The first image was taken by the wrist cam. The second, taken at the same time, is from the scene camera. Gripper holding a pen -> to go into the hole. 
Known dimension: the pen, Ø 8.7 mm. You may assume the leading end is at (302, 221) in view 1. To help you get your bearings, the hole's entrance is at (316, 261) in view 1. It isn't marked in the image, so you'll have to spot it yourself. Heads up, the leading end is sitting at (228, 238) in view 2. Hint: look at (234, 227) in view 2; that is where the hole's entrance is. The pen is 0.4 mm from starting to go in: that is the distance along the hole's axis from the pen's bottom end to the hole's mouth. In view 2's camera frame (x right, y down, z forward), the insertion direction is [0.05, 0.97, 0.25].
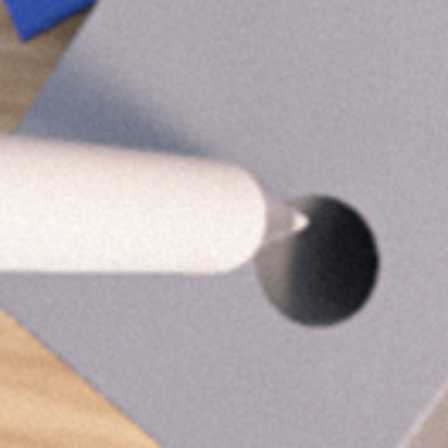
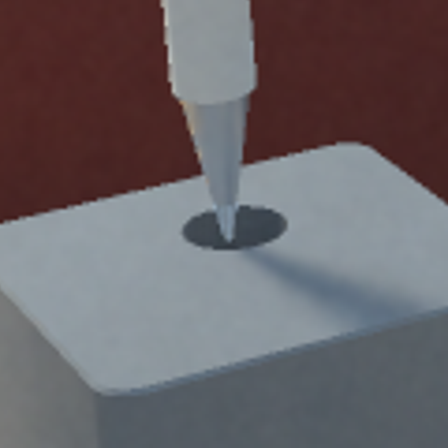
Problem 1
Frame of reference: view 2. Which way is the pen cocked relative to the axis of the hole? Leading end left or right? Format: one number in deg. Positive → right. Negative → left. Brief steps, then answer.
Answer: Leading end at (228, 238)
20 mm back along its center line: (211, 63)
If it were straight, that would be at (215, 57)
The difference has a component of 4.0 px left
At about 9.8 px/mm, that's 4.0 / 9.8 = 0.4 mm
Its tail end leans asin(0.4 / 20) = 1° that way, so its leading end points right
=> 1

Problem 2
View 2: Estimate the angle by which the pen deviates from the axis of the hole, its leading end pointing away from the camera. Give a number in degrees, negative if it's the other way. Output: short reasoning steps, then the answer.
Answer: Leading end at (228, 238)
20 mm back along its center line: (211, 63)
If it were straight, that would be at (215, 57)
The difference has a component of 4.9 px closer to the camera
At about 3.45 px/mm, that's 4.9 / 3.45 = 1.4 mm
Its tail end leans asin(1.4 / 20) = 4° that way, so its leading end points farther from the camera
=> 4

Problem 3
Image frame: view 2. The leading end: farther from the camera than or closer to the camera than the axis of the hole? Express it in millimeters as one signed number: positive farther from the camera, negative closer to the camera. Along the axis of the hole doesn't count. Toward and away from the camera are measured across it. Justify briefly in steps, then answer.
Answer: View 2: leading end at (228, 238), hole at (234, 227)
View 1: leading end at (302, 221), hole at (316, 261)
Let g be the gap along the axis, d the offset away from view 2's camera, and s the offset to the right in view 2
s ≈ -0.7 mm
In view 2 it looks -1.0 mm out along the axis: 0.92 g + 0.4 d = -1.0
In view 1 it looks -3.5 mm across the axis (down is positive): 0.93 d + 0.37 s = -3.5
Solving: g = 0.4 mm, d = -3.5 mm
=> -3.5

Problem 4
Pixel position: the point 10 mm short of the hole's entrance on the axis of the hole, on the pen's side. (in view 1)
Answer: (271, 268)

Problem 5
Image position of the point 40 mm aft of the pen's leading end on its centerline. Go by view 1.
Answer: (74, 207)

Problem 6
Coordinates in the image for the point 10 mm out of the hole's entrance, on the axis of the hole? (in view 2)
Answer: (228, 138)

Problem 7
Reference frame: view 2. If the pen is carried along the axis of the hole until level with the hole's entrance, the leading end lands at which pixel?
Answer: (228, 241)

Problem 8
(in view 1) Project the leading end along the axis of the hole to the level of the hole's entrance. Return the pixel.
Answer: (303, 221)
